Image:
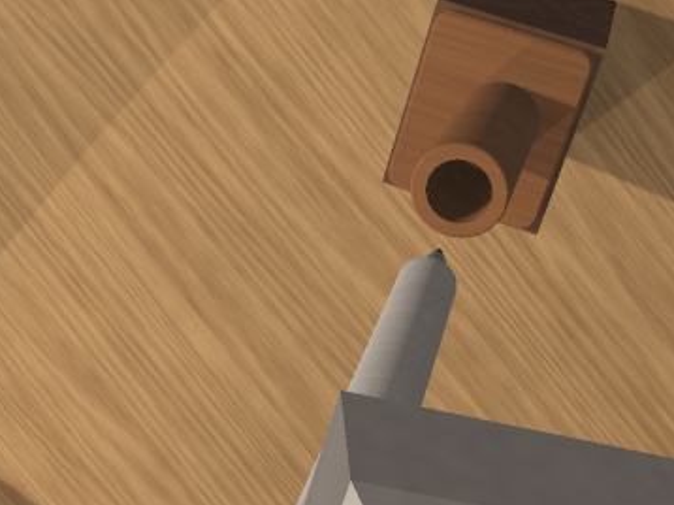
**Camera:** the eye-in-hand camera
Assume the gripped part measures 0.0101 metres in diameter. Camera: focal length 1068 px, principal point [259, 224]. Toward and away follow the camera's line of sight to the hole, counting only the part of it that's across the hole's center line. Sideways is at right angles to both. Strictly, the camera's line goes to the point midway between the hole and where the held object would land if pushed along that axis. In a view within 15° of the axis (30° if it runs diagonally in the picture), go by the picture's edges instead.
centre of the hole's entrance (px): [458, 191]
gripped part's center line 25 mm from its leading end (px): [418, 306]
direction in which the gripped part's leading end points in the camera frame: [0.29, -0.34, 0.90]
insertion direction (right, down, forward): [0.33, -0.30, 0.90]
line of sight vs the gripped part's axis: 23°
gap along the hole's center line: 11 mm
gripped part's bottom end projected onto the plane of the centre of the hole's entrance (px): [449, 233]
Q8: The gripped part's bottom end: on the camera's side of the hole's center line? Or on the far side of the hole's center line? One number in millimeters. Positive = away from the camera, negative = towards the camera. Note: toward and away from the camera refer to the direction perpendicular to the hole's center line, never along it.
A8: 8
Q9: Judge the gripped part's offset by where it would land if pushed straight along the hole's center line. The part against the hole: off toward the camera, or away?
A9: away
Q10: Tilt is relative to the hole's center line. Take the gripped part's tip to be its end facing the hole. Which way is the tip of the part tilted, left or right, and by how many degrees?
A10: Left, 3 degrees
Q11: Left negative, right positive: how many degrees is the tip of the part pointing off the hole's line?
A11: -3°
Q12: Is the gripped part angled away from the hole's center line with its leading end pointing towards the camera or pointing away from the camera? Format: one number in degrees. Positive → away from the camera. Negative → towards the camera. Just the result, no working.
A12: -1
